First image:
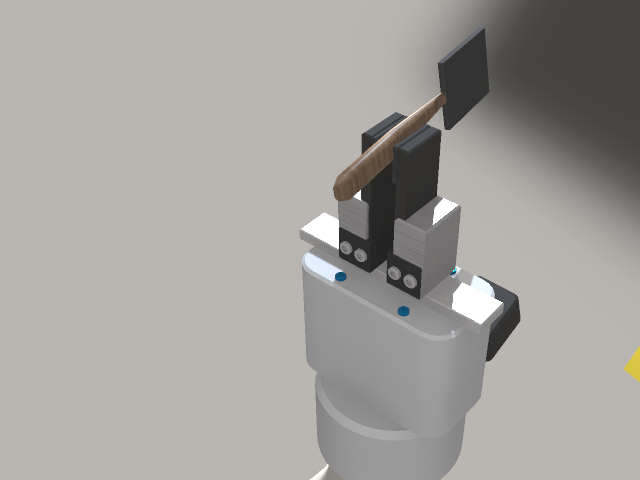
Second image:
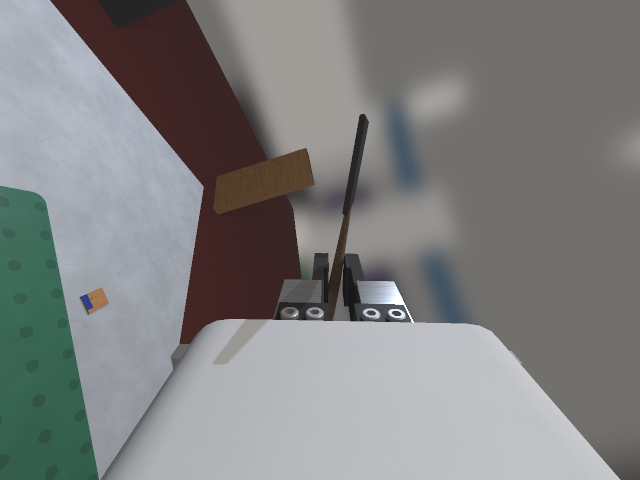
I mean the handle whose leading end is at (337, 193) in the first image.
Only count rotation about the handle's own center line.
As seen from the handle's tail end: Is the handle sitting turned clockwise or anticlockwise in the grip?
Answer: Clockwise

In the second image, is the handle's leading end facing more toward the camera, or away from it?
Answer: Away
